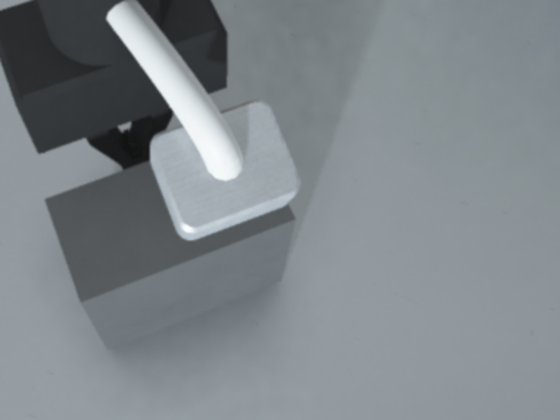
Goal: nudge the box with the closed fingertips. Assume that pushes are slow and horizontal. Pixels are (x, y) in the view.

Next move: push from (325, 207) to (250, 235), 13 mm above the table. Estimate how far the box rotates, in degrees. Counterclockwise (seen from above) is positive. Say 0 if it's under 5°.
0
